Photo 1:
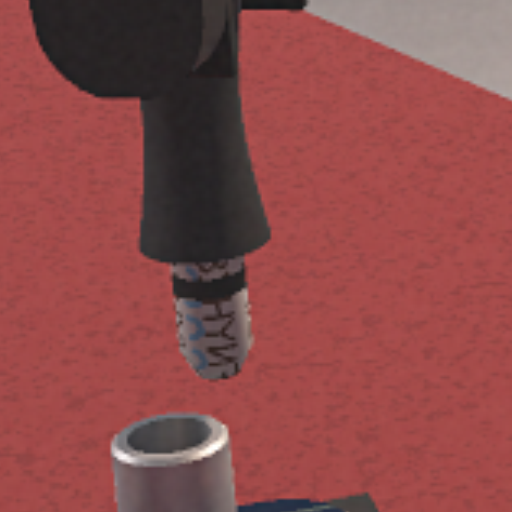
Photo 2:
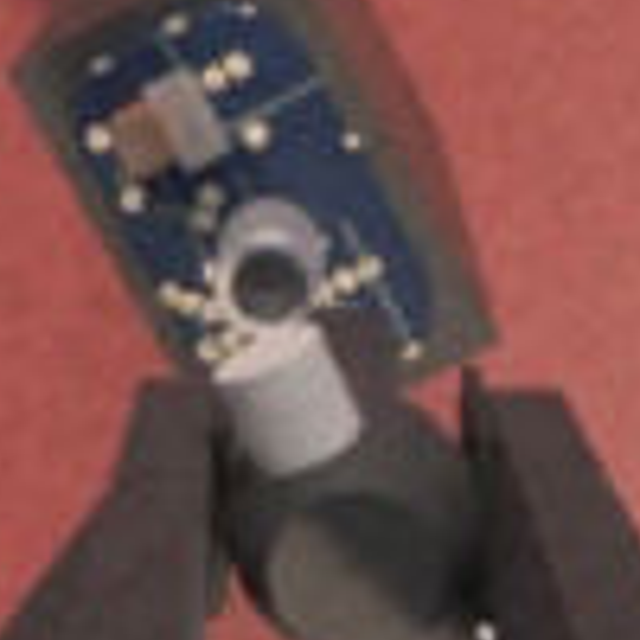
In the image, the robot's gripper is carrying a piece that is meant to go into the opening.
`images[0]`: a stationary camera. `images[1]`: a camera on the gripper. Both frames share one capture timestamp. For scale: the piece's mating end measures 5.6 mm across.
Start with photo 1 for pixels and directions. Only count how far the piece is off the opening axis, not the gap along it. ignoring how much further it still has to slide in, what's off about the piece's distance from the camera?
it's too far

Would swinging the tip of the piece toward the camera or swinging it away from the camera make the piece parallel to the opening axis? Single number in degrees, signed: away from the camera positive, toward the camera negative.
0.7
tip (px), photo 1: x=219, y=371
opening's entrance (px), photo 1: x=169, y=435
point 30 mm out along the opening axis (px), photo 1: x=130, y=70
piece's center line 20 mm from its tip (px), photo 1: x=194, y=132
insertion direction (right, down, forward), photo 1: [0.01, 0.95, 0.33]
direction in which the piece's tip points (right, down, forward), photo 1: [0.02, 0.95, 0.32]
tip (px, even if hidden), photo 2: x=336, y=327
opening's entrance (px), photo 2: x=267, y=287
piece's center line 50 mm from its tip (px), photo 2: x=356, y=566
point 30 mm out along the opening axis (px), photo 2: x=260, y=405
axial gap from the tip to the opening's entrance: 3 mm
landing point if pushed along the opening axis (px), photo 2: x=335, y=317
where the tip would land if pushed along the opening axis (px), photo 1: x=222, y=405

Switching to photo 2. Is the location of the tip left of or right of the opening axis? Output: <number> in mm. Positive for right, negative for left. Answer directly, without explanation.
5

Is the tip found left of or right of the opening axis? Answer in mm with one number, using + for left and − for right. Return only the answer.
-5
